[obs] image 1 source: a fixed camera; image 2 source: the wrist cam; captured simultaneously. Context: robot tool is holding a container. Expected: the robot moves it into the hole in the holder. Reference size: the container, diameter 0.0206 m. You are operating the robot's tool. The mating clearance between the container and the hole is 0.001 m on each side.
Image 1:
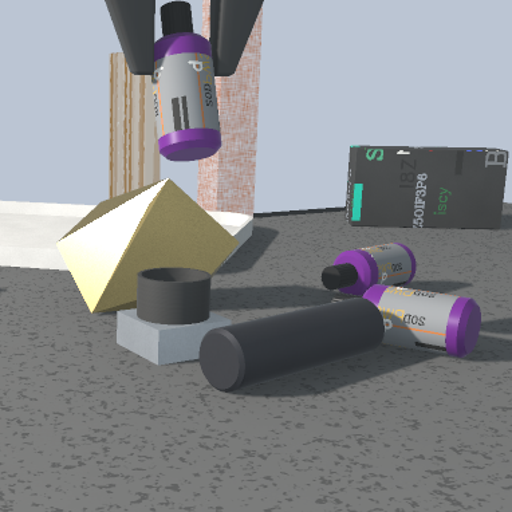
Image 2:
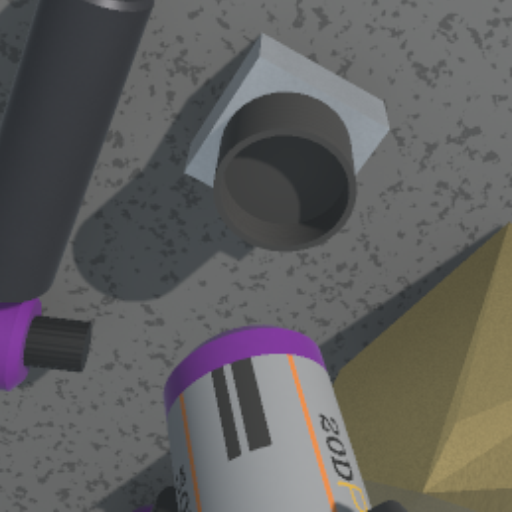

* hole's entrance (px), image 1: (174, 274)
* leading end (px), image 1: (191, 154)
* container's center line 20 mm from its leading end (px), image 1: (184, 95)
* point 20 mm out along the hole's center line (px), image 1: (175, 216)
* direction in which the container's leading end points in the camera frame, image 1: [0.10, 0.99, -0.08]
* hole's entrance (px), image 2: (285, 192)
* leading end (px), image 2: (241, 366)
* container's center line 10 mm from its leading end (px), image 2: (258, 440)
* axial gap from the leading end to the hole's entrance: 41 mm
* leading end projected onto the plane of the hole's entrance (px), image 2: (255, 193)
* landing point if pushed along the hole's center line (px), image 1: (188, 276)
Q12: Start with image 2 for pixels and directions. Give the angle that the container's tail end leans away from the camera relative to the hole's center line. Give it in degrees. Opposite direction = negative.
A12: 13
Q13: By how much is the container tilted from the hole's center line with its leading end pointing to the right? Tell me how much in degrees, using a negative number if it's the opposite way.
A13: -16
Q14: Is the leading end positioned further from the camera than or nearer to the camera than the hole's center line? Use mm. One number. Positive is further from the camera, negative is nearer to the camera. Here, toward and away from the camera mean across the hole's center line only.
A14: 1
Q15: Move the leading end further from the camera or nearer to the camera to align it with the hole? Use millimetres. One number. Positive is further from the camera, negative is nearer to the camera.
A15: -1
